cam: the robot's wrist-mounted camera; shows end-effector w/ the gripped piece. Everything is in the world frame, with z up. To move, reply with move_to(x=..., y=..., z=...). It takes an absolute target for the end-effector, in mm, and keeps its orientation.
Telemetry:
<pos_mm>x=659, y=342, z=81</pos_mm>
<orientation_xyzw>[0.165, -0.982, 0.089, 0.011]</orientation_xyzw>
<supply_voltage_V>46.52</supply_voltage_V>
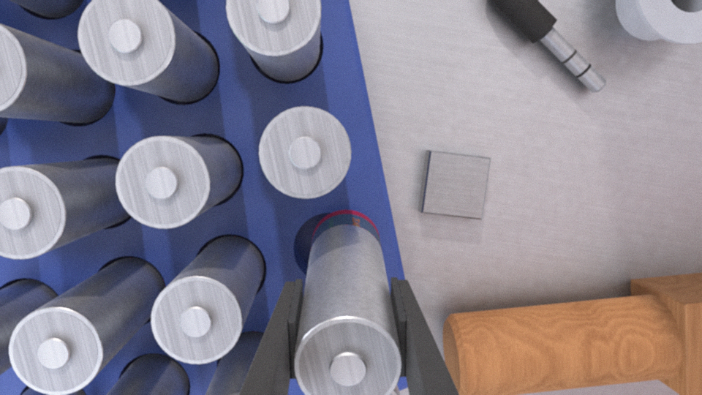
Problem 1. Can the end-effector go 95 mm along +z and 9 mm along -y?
move_to(x=659, y=333, z=176)
